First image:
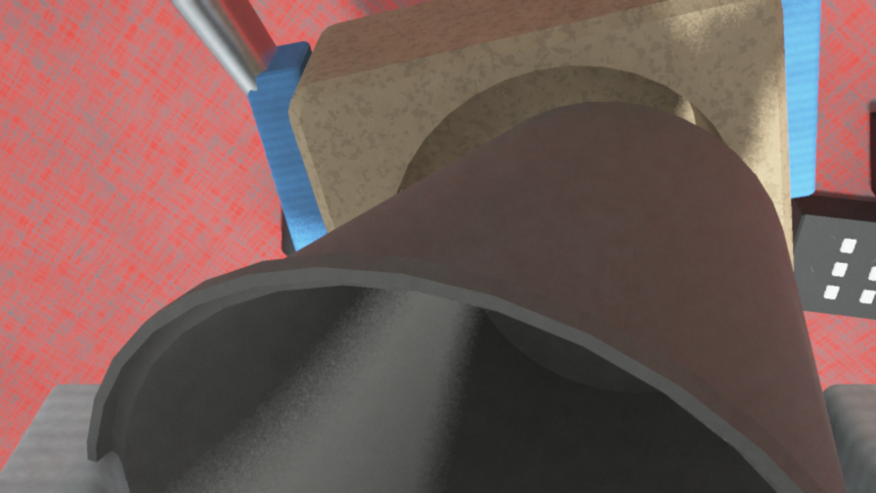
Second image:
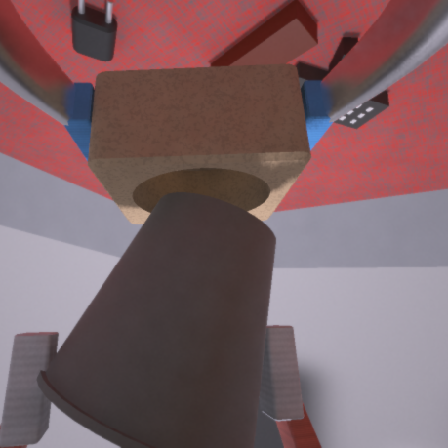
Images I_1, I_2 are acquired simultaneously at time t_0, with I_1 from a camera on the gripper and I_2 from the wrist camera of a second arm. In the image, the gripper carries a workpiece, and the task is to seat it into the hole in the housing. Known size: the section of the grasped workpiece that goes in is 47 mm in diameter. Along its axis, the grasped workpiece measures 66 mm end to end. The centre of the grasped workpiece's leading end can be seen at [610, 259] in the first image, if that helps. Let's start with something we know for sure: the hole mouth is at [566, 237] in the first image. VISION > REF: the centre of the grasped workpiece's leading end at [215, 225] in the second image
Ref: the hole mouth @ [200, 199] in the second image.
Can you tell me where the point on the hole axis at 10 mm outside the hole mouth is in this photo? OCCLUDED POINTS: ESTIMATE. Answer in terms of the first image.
[575, 269]
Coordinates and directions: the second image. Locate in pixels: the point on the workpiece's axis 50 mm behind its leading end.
[165, 358]
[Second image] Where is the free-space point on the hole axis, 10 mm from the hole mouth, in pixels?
[201, 222]
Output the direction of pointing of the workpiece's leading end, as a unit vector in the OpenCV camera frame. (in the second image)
[0.35, -0.87, 0.35]
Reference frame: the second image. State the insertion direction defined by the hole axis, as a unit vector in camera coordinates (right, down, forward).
[-0.02, -0.95, 0.32]
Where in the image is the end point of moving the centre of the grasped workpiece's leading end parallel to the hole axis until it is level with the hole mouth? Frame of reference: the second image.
[213, 197]
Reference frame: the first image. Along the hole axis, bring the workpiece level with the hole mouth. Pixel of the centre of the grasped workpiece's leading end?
[597, 222]
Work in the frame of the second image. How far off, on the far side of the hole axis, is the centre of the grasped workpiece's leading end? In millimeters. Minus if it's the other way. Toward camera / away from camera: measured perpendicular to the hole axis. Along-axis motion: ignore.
-1.3
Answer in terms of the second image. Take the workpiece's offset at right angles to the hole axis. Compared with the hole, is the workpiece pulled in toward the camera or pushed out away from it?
Pulled in
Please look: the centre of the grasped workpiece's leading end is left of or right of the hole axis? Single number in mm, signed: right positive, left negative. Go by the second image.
5.2
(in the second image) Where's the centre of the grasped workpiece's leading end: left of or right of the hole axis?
Right
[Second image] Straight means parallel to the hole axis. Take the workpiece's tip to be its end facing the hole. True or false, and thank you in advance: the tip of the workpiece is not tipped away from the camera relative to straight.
False
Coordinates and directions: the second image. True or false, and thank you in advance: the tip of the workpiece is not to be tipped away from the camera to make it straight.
True
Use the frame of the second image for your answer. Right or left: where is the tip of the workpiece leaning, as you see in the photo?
right
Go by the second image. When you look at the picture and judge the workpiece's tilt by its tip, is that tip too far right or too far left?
The tip is too far right.
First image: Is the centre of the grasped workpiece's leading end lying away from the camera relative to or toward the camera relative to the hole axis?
Toward
